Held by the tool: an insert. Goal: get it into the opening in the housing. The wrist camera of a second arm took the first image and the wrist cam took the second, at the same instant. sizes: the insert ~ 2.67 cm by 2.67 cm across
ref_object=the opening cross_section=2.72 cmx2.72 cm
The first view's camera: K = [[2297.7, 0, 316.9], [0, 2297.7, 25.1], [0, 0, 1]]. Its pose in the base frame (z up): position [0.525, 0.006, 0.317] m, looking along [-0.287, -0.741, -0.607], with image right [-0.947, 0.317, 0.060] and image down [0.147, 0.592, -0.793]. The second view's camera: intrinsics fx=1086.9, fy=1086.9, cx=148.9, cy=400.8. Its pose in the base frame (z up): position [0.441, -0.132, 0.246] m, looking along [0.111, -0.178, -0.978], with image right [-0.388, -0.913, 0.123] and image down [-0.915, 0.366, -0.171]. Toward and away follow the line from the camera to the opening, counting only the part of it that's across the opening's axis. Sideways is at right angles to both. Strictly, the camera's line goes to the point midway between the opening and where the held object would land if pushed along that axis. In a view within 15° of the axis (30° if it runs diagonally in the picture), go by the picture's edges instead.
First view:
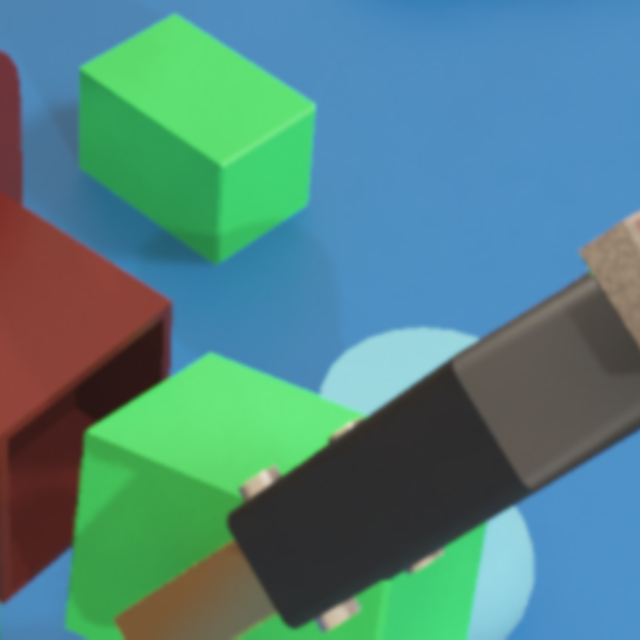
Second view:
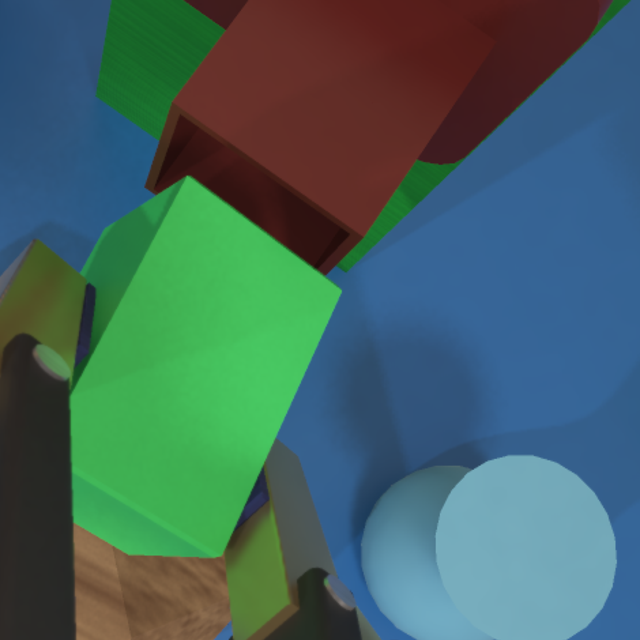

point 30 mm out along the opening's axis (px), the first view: [274, 582]
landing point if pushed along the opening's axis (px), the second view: [246, 215]
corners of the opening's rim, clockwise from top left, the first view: [7, 439], [164, 317], [160, 465], [11, 589]
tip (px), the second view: [219, 254]
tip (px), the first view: [135, 485]
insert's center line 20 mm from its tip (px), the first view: [274, 545]
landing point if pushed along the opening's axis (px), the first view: [92, 455]
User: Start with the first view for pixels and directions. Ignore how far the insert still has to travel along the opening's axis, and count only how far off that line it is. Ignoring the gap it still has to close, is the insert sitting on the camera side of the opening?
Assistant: No
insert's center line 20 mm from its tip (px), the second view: [159, 373]
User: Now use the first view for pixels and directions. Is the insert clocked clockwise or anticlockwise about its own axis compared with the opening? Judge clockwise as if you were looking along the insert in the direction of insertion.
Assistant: clockwise
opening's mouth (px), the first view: [88, 453]
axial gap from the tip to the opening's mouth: 7.2 mm
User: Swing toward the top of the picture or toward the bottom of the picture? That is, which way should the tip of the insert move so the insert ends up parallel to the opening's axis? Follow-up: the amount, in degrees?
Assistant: 10 deg up
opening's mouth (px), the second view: [243, 209]
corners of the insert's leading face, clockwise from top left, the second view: [111, 226], [190, 175], [337, 285], [242, 318]
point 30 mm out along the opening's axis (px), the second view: [124, 377]
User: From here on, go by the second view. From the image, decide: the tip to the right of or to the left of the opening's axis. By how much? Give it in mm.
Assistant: 0.9 mm right
